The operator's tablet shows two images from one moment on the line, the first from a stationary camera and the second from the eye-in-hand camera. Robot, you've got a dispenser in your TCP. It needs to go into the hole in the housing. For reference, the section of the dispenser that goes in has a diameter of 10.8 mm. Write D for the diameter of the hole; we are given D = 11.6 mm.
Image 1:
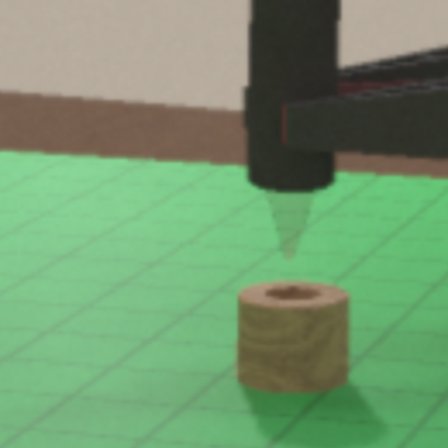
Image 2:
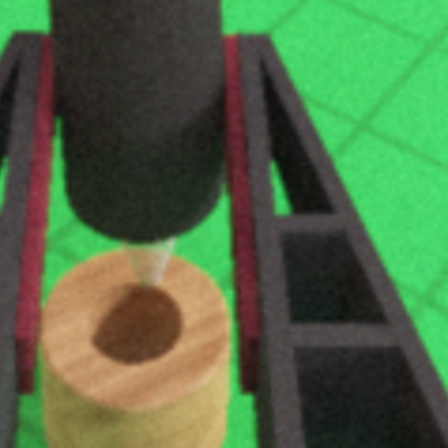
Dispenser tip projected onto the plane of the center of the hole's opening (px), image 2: (149, 320)
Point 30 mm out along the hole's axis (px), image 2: (133, 135)
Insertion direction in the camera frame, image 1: [-0.01, 0.97, 0.25]
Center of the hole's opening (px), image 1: (293, 293)
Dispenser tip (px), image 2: (149, 280)
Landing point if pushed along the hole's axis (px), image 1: (289, 291)
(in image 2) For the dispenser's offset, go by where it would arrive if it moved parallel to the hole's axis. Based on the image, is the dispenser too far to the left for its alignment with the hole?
No
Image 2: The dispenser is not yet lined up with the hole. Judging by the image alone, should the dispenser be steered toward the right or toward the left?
Toward the left
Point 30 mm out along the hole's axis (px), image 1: (294, 145)
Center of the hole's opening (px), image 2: (134, 322)
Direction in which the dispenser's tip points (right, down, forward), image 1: [-0.03, 0.96, 0.28]
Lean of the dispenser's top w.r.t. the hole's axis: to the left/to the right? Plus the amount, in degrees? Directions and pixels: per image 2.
Left, 2°
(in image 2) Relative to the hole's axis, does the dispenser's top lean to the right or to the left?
Left
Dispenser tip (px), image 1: (289, 258)
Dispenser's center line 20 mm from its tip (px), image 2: (143, 155)
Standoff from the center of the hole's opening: 6.9 mm
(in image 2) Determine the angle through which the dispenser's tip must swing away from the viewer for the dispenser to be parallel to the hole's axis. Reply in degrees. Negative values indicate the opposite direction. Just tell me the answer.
0
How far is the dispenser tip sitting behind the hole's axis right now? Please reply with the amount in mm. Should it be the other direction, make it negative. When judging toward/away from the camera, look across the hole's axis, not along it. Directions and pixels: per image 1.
1.6
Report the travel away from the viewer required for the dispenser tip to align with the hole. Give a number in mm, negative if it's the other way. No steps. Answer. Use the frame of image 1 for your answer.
-1.6
